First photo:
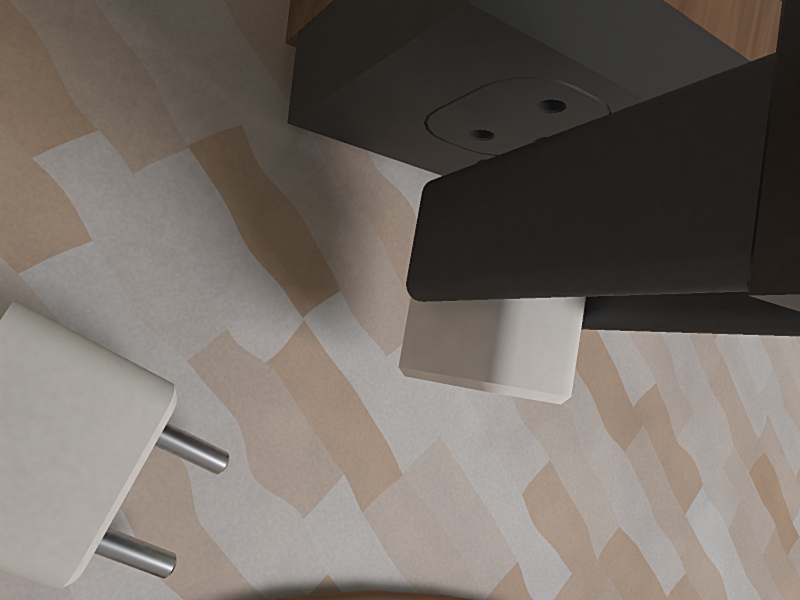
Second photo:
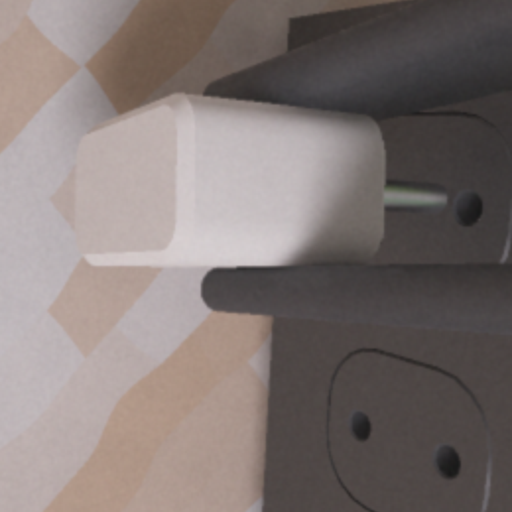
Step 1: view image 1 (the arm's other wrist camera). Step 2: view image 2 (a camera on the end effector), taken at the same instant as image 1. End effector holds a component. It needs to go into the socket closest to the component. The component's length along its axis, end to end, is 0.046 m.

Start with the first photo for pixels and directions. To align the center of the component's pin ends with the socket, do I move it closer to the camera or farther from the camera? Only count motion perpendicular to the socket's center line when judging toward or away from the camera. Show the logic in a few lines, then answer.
The first photo: tip at x=515, y=152, socket at x=513, y=121
The second photo: tip at x=393, y=203, socket at x=418, y=202
Let g be the gap along the axis, d the offset away from the first photo's camera, and s the offset to the right in the first photo
s ≈ 0.6 mm
In the first photo it looks 5.6 mm out along the axis: 0.91 g + 0.41 d = 5.6
In the second photo it looks 0.0 mm across the axis (down is positive): 0.63 d + 0.78 s = 0.0
Solving: g = 6.5 mm, d = -0.7 mm
So: farther

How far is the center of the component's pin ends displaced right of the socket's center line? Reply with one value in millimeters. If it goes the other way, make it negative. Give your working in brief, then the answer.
Tip at x=515, y=152, socket at x=513, y=121
Gap along the axis ≈ 6.5 mm
Pushed straight in, it lands at x=517, y=120
Its miss has a component of 3.2 px right
Scale that way ≈ 5.21 px/mm
Offset = 3.2 / 5.21 = 0.6 mm
So: 0.6

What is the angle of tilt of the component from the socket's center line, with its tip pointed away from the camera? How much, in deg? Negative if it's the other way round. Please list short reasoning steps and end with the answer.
Tip at x=515, y=152
30 mm back along its center line: x=490, y=305
If it were straight, that would be at x=505, y=306
The difference has a component of 0.9 px farther from the camera
At about 0.83 px/mm, that's 0.9 / 0.83 = 1.1 mm
Its back end leans asin(1.1 / 30) = 2° that way, so its tip points closer to the camera
So: -2

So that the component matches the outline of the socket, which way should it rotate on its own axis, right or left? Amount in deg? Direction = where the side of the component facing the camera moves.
8° right

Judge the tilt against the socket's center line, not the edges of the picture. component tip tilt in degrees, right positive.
5

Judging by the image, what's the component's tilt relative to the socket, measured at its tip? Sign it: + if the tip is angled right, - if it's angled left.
5°

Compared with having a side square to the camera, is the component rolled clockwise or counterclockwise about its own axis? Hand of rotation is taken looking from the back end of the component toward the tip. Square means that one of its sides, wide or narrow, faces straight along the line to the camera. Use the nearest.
clockwise

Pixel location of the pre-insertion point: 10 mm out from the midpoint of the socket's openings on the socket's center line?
x=510, y=170

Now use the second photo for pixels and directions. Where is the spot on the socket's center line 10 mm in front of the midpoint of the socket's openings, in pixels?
x=372, y=203

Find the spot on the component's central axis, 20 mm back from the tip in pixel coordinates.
x=285, y=196

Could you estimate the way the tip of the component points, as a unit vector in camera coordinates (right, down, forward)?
[0.89, 0.02, 0.45]

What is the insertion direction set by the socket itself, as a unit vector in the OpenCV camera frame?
[0.85, -0.04, 0.52]

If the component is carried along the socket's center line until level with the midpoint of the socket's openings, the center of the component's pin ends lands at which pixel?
x=423, y=203

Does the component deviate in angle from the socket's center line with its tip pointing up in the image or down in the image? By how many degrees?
3° down
